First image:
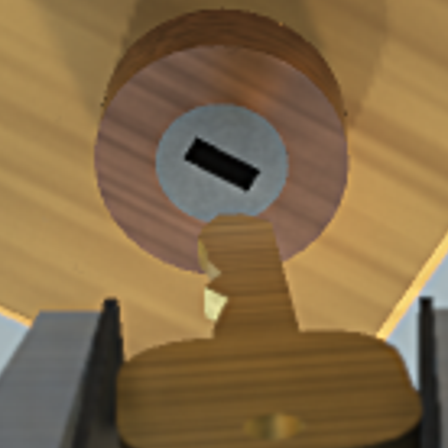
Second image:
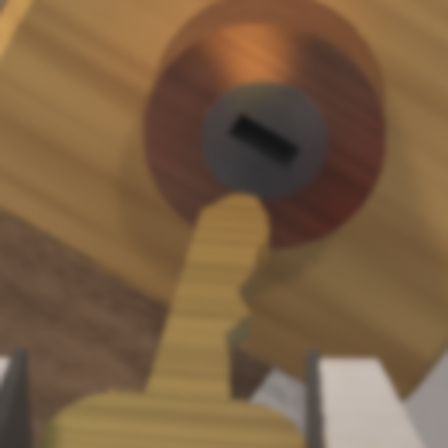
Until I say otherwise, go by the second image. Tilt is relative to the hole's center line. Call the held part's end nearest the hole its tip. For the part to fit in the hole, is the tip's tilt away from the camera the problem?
No
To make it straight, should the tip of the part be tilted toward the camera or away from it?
The tip should be tilted 8° away from the camera.
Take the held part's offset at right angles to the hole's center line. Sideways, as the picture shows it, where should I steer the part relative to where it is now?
Further right
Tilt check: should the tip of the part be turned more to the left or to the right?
left
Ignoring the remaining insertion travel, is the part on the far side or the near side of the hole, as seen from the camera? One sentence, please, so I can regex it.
It is on the far side.
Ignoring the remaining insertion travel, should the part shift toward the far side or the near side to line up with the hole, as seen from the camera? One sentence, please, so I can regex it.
It should shift toward the near side.
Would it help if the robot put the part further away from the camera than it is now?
No
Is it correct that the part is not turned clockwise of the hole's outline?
Yes
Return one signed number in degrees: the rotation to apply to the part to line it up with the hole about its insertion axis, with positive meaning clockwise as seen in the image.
32
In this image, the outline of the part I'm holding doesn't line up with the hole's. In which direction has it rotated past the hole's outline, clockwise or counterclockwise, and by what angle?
Counterclockwise, 32°.
